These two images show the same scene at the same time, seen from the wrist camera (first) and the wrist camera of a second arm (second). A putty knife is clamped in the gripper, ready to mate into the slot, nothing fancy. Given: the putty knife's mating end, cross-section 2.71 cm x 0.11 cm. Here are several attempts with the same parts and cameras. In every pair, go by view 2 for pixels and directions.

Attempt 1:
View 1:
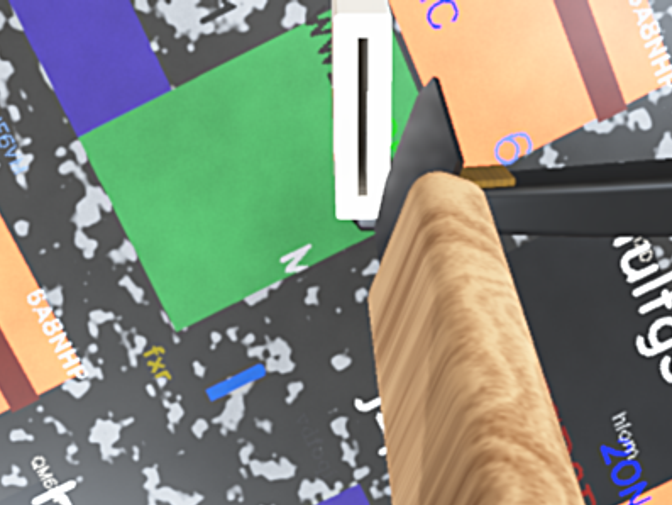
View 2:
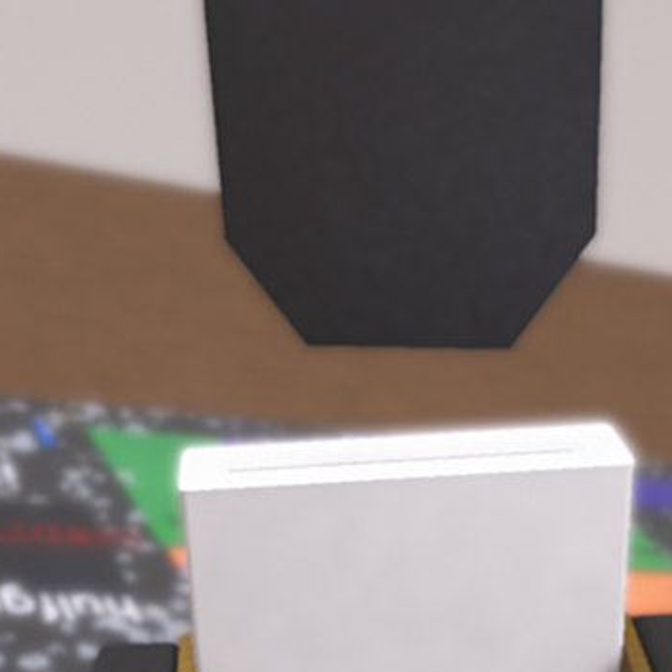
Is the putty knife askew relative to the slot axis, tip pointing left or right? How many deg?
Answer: Right, 1.2 degrees
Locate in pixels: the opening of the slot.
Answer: (400, 456)
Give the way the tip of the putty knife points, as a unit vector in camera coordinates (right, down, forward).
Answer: [0.09, 0.87, 0.48]
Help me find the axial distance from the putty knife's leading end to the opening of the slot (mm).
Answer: 11 mm

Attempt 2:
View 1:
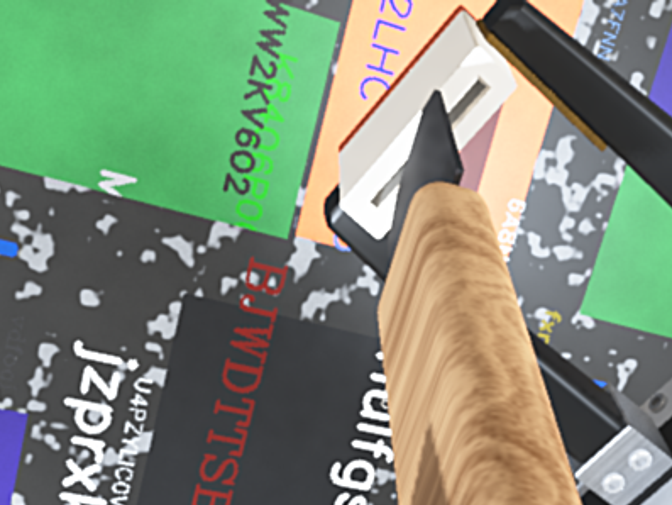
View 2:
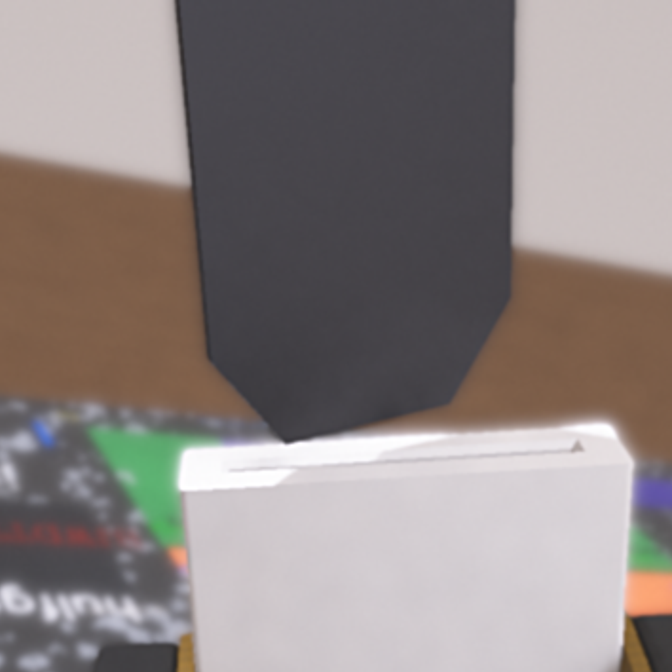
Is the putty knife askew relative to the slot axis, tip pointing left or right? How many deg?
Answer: Right, 0.5 degrees
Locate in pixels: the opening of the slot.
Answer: (400, 456)
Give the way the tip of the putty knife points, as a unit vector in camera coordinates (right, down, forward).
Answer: [0.08, 0.87, 0.49]
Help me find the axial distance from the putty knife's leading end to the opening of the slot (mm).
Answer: 2 mm

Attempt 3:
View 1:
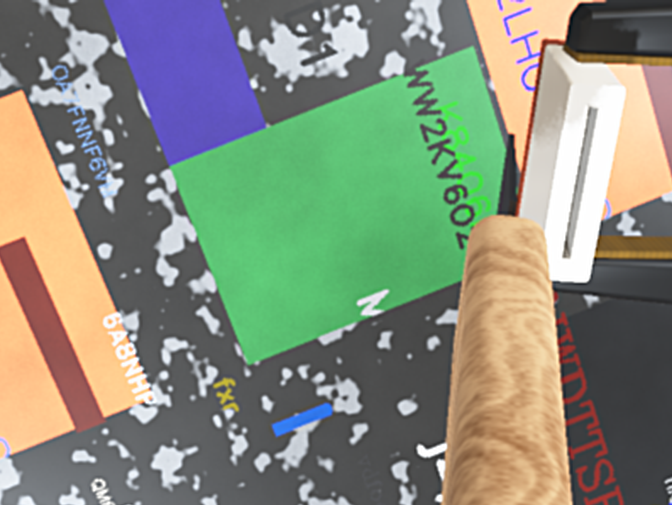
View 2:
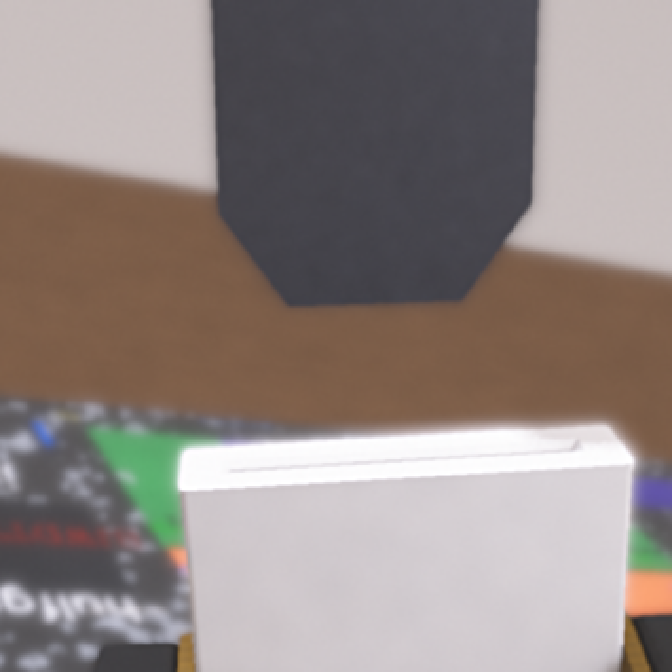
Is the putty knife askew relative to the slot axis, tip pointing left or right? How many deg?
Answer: Left, 1.2 degrees
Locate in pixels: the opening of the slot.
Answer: (400, 456)
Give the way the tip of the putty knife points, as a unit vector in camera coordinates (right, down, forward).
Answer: [0.03, 0.94, 0.35]
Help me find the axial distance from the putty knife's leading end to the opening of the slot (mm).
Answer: 8 mm

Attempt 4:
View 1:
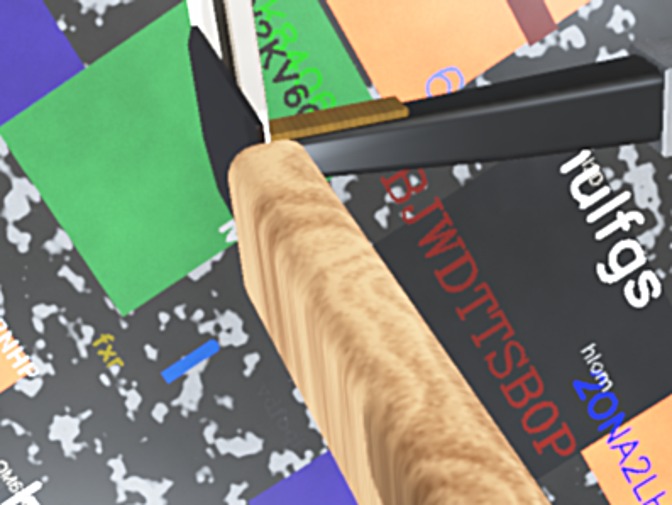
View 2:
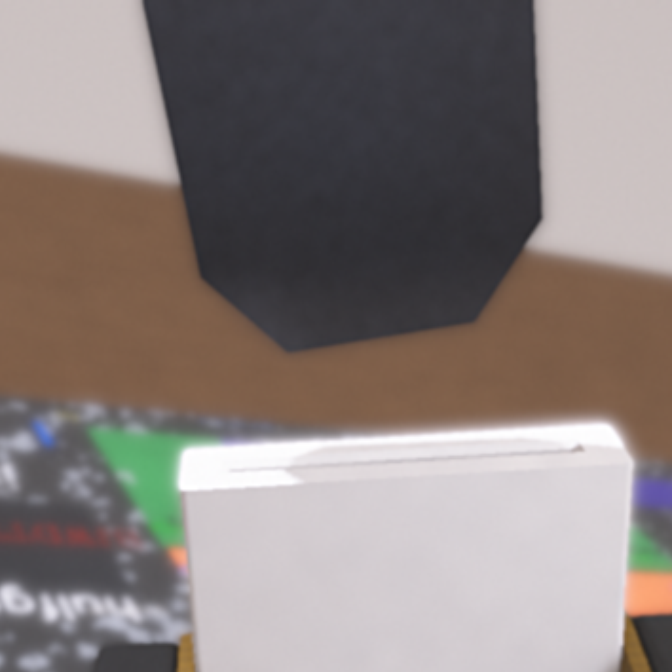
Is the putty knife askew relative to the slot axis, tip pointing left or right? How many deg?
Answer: Right, 5.3 degrees
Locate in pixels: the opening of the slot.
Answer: (400, 456)
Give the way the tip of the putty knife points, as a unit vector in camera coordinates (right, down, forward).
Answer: [0.17, 0.74, 0.65]
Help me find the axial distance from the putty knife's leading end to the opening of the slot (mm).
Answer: 8 mm
